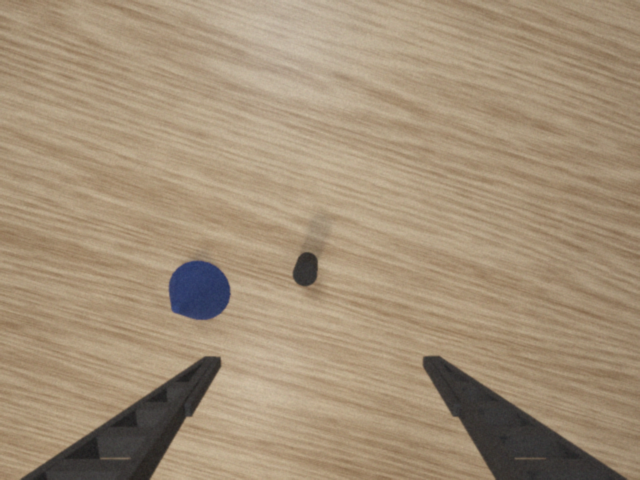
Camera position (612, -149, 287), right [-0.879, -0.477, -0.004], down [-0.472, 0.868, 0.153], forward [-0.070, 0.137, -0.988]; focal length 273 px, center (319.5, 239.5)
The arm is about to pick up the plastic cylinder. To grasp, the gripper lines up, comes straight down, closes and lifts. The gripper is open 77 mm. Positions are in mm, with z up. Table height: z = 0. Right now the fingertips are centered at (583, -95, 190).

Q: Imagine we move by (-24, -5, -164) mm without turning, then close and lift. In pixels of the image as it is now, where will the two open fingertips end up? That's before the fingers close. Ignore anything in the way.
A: (306, 269) and (384, 269)

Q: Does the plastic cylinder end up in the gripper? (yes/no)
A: no

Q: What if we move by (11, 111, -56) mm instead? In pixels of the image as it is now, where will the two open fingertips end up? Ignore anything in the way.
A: (163, 441) and (284, 441)

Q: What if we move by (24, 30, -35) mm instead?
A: (179, 347) and (327, 347)

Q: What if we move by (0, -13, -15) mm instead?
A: (246, 316) and (424, 316)

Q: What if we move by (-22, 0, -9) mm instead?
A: (276, 371) and (458, 370)
